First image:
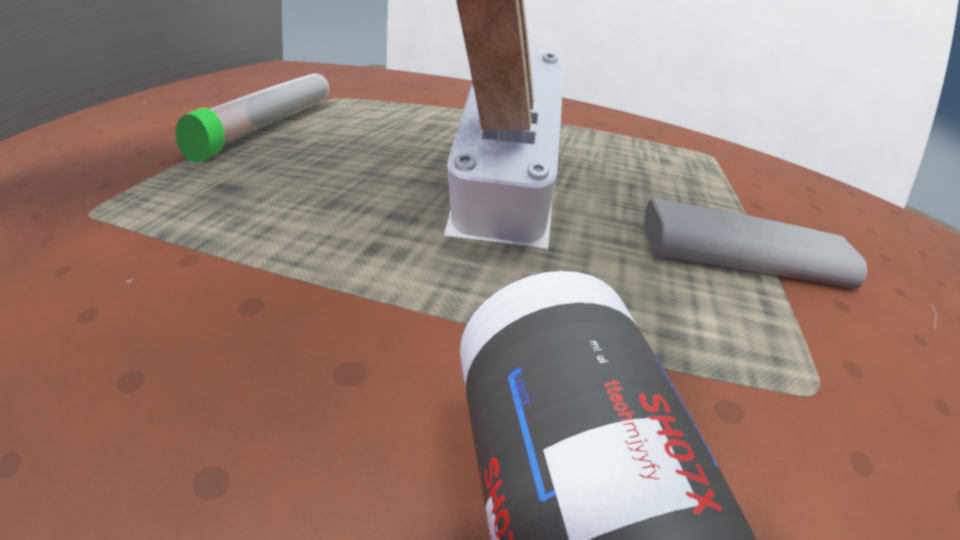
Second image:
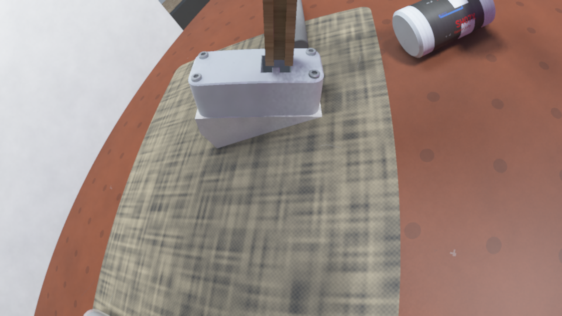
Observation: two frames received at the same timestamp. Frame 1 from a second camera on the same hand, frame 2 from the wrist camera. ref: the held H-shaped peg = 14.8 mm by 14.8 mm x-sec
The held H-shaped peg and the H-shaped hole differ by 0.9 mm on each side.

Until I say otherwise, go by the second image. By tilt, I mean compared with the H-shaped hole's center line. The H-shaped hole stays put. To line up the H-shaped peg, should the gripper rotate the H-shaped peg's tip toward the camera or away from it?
Rotate the tip 9° toward the camera.
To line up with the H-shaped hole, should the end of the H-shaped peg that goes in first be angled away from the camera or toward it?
toward
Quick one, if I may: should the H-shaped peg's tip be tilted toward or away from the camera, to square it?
Toward
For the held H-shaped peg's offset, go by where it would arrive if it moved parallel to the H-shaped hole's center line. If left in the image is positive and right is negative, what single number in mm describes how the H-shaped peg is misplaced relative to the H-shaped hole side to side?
-1.9 mm
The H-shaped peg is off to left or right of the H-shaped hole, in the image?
Right
